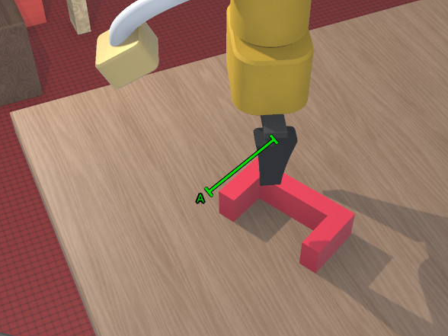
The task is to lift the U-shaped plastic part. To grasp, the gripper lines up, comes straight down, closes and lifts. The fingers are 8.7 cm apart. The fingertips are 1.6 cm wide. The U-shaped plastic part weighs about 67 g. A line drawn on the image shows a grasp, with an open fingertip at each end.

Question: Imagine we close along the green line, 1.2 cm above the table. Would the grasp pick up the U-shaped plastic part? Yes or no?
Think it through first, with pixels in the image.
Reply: Open fingertips: [208, 191] and [273, 139]
Way in: clear.
Between the pads: nothing. They close 0.5 cm to the side of it.
Answer: No
